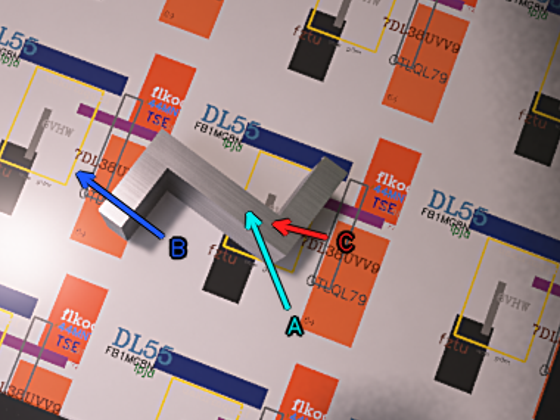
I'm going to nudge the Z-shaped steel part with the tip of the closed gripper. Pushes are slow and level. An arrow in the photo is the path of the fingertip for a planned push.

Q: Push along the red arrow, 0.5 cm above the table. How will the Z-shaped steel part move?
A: It slides along with almost no turn.
